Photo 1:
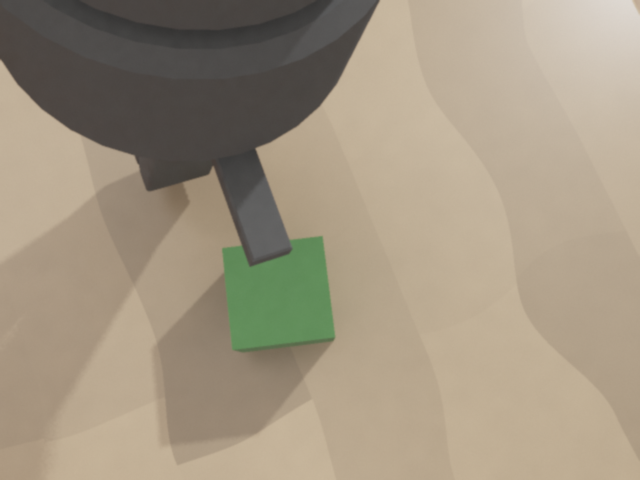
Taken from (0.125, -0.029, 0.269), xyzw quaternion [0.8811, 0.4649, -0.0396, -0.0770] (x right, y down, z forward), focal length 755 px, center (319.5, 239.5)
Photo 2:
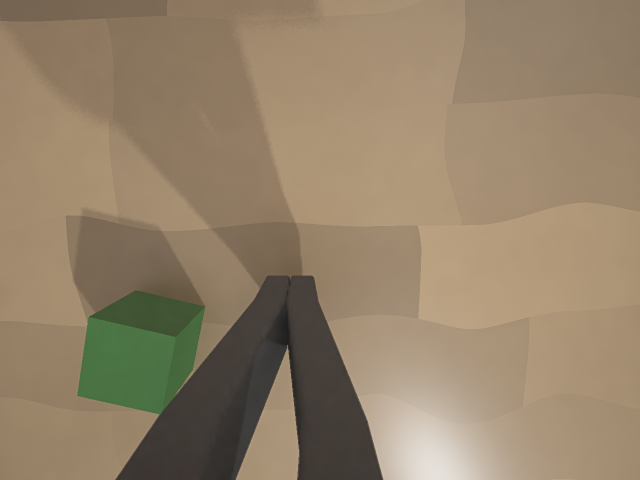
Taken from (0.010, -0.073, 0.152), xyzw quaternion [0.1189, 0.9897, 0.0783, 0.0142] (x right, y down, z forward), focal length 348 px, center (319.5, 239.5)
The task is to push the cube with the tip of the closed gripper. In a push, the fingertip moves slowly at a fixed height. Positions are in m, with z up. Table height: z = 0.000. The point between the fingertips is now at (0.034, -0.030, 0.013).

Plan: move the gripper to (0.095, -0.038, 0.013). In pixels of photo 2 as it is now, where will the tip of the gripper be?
(145, 314)

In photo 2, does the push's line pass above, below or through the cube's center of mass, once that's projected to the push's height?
Above it

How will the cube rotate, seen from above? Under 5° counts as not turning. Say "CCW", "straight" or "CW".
CCW
